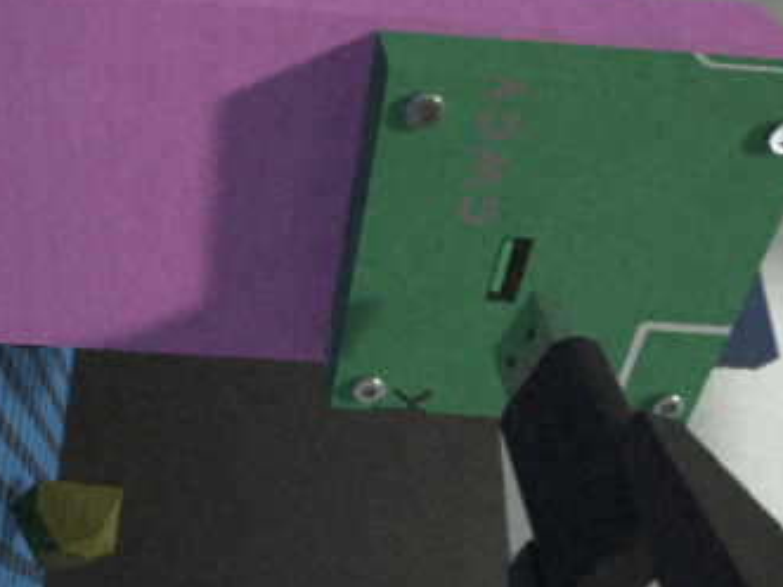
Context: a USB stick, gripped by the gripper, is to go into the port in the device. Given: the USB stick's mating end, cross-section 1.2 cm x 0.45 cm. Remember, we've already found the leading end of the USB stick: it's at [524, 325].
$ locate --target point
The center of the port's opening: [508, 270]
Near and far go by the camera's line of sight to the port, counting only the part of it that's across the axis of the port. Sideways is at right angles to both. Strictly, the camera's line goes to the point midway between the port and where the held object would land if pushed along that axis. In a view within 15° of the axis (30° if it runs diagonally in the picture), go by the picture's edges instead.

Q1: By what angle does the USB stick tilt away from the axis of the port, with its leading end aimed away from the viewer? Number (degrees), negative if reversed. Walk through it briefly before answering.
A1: If it were straight, the USB stick would be seen about 43° from end-on
It's seen about 43° from end-on
Its rear end leans 43 - 43 = 0°
Answer: 0

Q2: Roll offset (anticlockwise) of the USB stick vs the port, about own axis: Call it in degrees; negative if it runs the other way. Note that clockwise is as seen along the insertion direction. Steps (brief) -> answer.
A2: Across its leading end, its midline runs from [503, 355] to [546, 293]
Matched to the port, that would run from [514, 356] to [535, 291]
So it's rolled about 16° clockwise
Answer: -16

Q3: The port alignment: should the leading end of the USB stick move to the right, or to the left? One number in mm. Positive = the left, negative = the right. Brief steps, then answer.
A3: Leading end at [524, 325], port at [508, 270]
Gap along the axis ≈ 12.6 mm
Pushed straight in, it lands at [503, 270]
Its miss has a component of 4.8 px to the left
Scale that way ≈ 6.73 px/mm
Offset = 4.8 / 6.73 = 0.7 mm
Answer: -0.7

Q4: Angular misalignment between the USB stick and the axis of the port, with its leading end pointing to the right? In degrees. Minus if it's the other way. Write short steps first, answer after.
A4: Leading end at [524, 325]
30 mm back along its center line: [592, 500]
If it were straight, that would be at [592, 500]
The difference has a component of 0.0 px to the right
At about 9.08 px/mm, that's 0.0 / 9.08 = 0.0 mm
Its rear end leans asin(0.0 / 30) = 0° that way
Answer: 0

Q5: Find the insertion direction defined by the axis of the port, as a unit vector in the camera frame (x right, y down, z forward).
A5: [0.00, -0.53, 0.85]

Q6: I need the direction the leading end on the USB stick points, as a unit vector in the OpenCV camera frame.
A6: [0.00, -0.53, 0.85]
